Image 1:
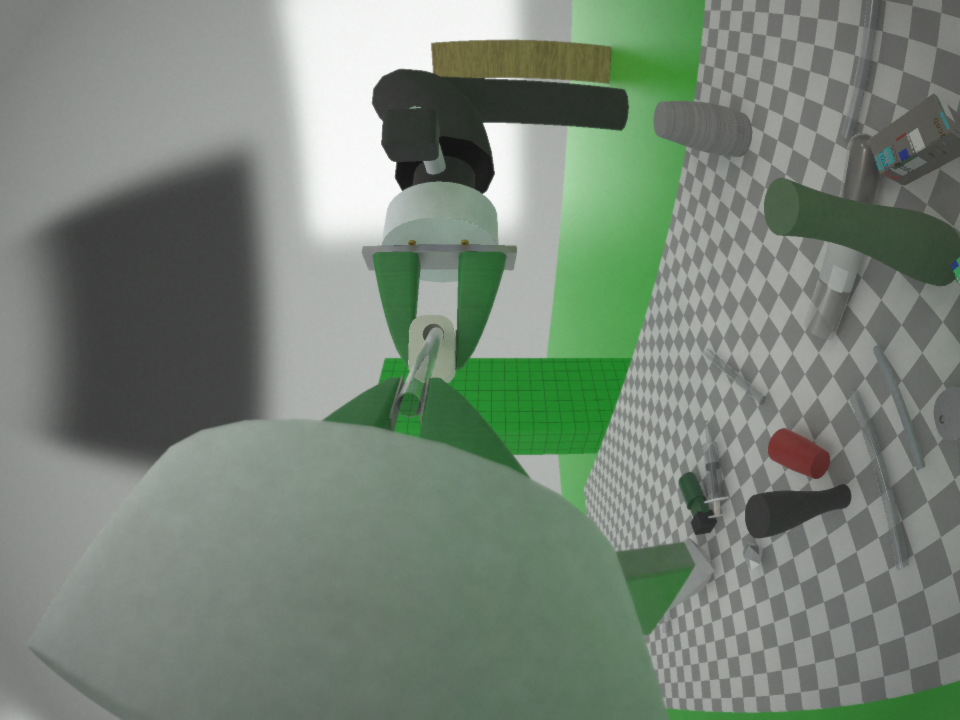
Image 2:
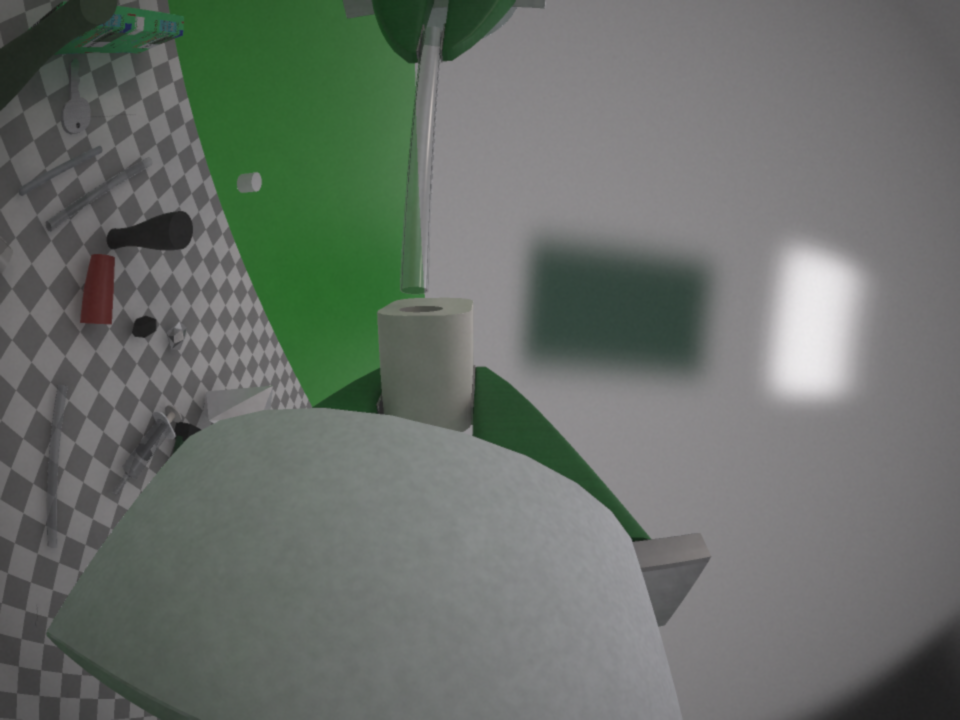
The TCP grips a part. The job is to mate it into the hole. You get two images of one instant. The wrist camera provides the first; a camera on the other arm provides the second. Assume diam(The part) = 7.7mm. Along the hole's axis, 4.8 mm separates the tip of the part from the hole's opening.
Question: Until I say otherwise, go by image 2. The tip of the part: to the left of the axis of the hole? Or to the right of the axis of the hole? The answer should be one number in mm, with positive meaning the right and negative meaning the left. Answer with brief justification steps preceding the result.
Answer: Tip at (414, 290), hole at (421, 308)
Gap along the axis ≈ 4.8 mm
Pushed straight in, it lands at (414, 308)
Its miss has a component of 6.5 px to the left
Scale that way ≈ 3.76 px/mm
Offset = 6.5 / 3.76 = 1.7 mm
Final answer: -1.7
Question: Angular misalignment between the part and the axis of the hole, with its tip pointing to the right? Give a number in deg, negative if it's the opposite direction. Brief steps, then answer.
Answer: Tip at (414, 290)
50 mm back along its center line: (422, 138)
If it were straight, that would be at (414, 107)
The difference has a component of 8.8 px to the right
At about 3.49 px/mm, that's 8.8 / 3.49 = 2.5 mm
Its back end leans asin(2.5 / 50) = 3° that way, so its tip points to the left
Final answer: -3
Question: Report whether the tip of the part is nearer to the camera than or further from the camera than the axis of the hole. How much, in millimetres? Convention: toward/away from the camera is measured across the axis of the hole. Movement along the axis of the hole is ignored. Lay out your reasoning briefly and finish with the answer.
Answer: Image 2: tip at (414, 290), hole at (421, 308)
Image 1: tip at (436, 334), hole at (433, 334)
Let g be the gap along the axis, d the offset away from image 2's camera, and s the offset to the right in image 2
s ≈ -1.7 mm
In image 2 it looks 4.9 mm out along the axis: 0.99 g + 0.14 d = 4.9
In image 1 it looks -0.8 mm out along the axis: 0.21 g - 0.94 d + 0.26 s = -0.8
Solving: g = 4.7 mm, d = 1.4 mm
Final answer: Further, 1.4 mm
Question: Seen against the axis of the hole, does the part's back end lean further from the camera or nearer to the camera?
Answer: Further
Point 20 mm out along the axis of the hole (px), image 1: (429, 326)
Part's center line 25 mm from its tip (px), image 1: (432, 344)
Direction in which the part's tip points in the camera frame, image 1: [-0.03, -0.25, 0.97]
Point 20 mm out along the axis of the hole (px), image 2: (420, 232)
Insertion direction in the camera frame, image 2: [0.00, 0.96, 0.27]
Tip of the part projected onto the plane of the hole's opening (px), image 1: (436, 336)
